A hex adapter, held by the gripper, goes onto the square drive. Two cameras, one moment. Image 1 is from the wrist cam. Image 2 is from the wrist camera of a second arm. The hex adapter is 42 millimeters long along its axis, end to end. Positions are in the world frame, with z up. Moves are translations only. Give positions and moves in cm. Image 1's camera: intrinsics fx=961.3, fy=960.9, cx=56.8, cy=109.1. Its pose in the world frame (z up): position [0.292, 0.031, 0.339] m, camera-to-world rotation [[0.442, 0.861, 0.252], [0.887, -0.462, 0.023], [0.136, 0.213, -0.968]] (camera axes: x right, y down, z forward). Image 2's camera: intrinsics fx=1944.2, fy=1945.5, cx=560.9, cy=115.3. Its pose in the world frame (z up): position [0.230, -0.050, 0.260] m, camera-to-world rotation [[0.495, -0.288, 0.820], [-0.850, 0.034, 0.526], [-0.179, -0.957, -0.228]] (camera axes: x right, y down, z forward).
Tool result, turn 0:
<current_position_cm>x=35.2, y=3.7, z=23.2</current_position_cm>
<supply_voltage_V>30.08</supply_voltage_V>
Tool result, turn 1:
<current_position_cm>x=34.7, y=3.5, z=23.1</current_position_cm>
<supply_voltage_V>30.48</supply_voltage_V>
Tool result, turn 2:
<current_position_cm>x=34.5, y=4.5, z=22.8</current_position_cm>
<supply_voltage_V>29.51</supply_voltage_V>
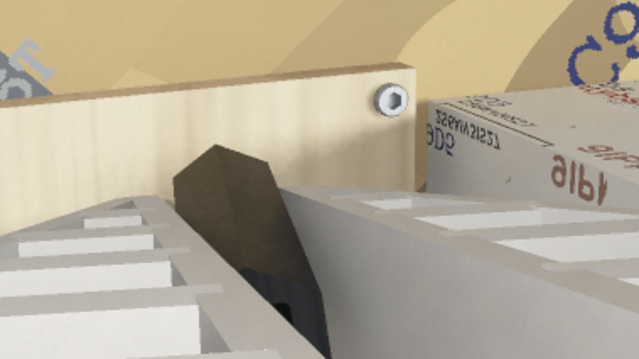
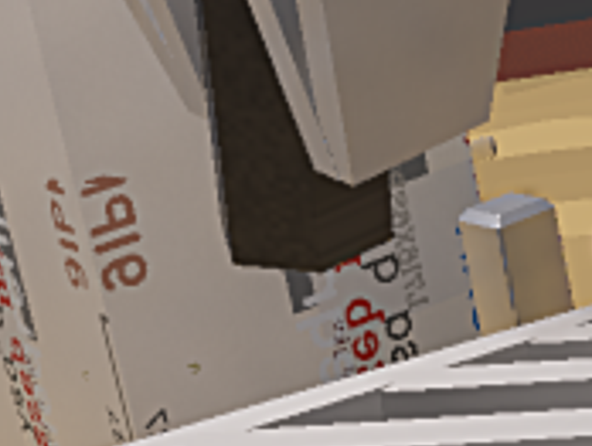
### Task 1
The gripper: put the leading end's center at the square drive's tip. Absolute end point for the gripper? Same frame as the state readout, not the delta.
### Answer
x=36.4, y=3.9, z=22.4
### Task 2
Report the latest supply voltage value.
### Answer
29.51 V
